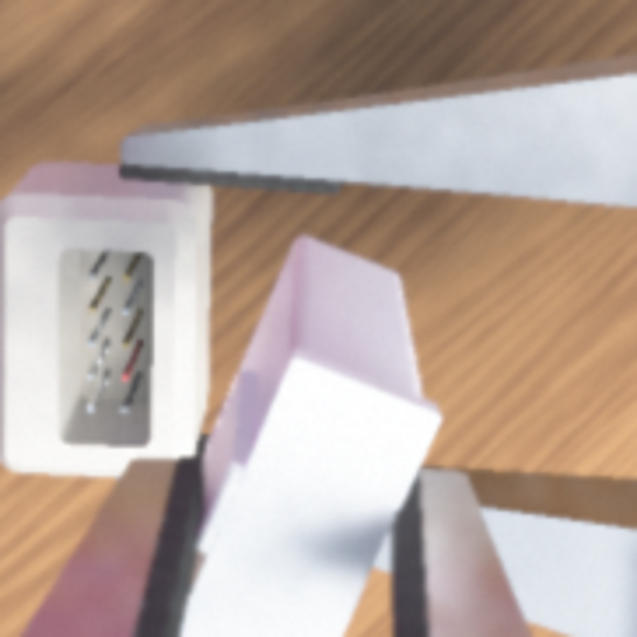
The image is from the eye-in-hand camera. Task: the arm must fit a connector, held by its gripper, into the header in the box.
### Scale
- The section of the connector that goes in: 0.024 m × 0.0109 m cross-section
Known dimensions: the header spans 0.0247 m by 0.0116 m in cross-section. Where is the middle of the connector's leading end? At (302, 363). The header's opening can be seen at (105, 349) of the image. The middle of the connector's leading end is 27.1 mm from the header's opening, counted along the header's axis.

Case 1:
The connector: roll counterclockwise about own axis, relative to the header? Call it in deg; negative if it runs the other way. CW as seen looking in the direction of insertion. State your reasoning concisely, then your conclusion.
Across its leading end, its midline runs from (250, 343) to (354, 384)
Matched to the header, that would run from (246, 362) to (358, 365)
So it's rolled about 21° clockwise
=> -21

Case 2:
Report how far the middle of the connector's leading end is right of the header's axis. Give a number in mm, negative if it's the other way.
+20.6

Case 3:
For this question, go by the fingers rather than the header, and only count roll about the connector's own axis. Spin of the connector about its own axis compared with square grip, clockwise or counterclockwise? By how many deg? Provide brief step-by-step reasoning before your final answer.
Across its leading end, its midline runs from (250, 343) to (354, 384)
Square in the fingers, that would run from (246, 362) to (358, 365)
So it's rolled about 21° clockwise
=> 21 degrees clockwise

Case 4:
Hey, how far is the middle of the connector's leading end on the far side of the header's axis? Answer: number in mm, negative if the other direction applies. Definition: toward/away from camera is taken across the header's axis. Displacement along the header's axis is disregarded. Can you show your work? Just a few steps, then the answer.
Leading end at (302, 363), header at (105, 349)
Gap along the axis ≈ 27.1 mm
Pushed straight in, it lands at (314, 263)
Its miss has a component of 145.6 px closer to the camera
Scale that way ≈ 8.03 px/mm
Offset = 145.6 / 8.03 = 18.1 mm
=> -18.1
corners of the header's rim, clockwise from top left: (58, 248), (154, 252), (151, 449), (57, 444)
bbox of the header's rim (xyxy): [57, 248, 154, 449]
